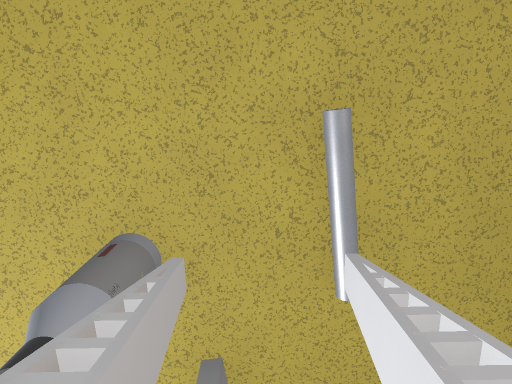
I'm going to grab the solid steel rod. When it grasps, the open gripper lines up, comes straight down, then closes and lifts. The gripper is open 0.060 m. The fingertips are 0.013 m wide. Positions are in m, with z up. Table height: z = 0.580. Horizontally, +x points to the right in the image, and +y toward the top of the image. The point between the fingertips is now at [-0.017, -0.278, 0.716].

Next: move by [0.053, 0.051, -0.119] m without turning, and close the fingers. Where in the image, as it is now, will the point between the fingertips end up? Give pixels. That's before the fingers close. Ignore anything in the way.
[341, 121]

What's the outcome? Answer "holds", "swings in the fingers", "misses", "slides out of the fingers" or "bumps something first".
slides out of the fingers
